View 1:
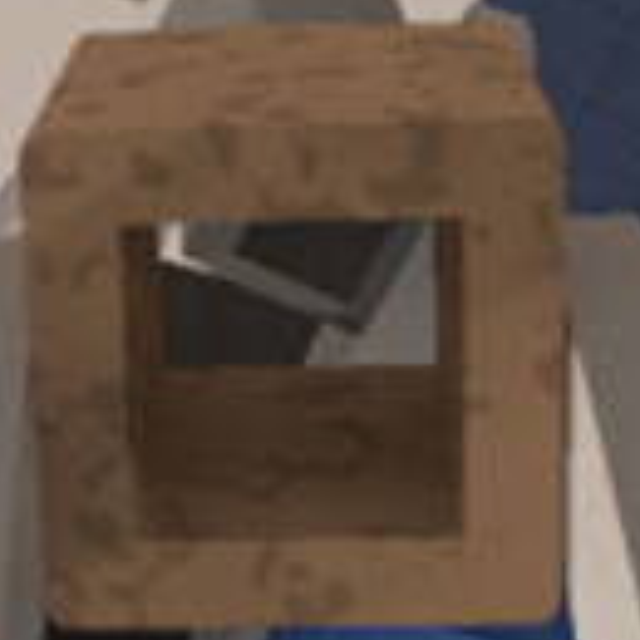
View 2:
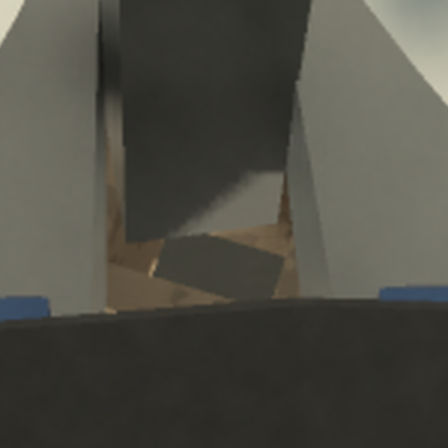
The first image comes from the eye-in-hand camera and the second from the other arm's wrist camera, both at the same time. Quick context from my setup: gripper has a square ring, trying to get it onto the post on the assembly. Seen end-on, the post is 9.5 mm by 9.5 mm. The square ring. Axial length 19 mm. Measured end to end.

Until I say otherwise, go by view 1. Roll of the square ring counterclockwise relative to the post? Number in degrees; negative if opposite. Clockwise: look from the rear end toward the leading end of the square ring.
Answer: 28.1
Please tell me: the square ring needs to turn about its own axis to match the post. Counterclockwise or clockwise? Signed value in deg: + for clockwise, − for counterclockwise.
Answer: 28.1
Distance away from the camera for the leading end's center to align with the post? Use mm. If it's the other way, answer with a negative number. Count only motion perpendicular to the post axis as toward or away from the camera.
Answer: 1
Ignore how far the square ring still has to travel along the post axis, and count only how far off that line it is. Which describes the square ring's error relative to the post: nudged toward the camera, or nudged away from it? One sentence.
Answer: It's nudged toward the camera.
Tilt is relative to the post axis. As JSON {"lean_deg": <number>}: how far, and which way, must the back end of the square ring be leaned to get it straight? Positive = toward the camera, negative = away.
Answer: {"lean_deg": -5.3}
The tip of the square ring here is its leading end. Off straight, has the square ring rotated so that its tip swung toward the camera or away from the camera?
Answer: Away from the camera
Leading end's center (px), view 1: (296, 236)
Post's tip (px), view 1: (320, 225)
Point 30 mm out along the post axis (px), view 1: (373, 547)
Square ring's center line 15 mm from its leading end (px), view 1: (295, 348)
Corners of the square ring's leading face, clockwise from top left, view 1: (72, 31), (513, 18), (511, 434), (93, 440)
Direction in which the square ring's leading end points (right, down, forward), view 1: [0.06, -0.28, 0.96]
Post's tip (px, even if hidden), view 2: (187, 181)
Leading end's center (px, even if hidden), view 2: (209, 206)
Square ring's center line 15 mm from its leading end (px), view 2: (216, 290)
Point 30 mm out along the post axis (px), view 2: (178, 365)
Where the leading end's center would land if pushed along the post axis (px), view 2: (211, 172)
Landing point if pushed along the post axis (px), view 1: (291, 200)
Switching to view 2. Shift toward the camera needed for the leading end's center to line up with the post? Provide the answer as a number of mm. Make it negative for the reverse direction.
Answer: 1
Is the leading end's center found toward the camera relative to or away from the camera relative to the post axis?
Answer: Away
